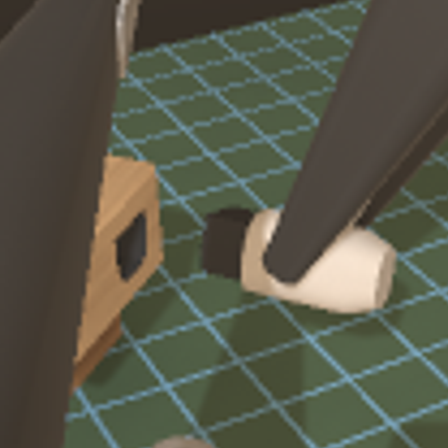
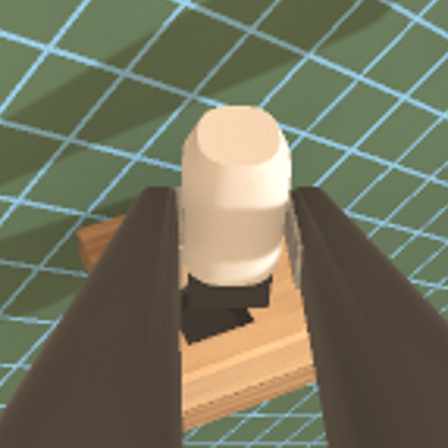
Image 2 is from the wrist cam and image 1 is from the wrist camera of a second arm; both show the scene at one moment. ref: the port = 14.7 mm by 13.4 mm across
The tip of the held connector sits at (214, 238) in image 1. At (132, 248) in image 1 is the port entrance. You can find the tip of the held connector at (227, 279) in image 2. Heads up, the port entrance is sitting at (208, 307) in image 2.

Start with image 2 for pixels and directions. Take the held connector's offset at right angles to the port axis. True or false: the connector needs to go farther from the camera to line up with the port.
True

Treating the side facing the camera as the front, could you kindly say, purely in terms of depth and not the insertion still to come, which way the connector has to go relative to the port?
Toward the back

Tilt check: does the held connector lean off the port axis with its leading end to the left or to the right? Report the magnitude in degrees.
1 degree right

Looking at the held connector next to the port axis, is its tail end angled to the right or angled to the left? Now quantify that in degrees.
1 degree left

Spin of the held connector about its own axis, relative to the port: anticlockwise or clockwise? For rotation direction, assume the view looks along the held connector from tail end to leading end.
Clockwise

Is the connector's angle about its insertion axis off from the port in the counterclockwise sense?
No.

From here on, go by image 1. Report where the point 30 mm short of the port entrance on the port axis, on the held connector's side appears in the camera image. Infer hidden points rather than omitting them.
(254, 273)

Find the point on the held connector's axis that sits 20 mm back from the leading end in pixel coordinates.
(299, 258)

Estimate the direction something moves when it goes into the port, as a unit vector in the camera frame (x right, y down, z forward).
[-0.93, -0.11, 0.36]

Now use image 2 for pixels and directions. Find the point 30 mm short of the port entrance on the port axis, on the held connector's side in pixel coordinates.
(215, 221)

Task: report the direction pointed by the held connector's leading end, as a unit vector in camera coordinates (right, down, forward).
[0.00, 0.62, 0.79]

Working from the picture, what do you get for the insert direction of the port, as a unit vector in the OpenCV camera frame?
[-0.01, 0.59, 0.81]

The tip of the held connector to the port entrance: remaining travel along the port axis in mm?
20.6 mm

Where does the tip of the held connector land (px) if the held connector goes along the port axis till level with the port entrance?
(221, 335)

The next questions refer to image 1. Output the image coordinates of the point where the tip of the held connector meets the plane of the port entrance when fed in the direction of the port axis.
(130, 221)
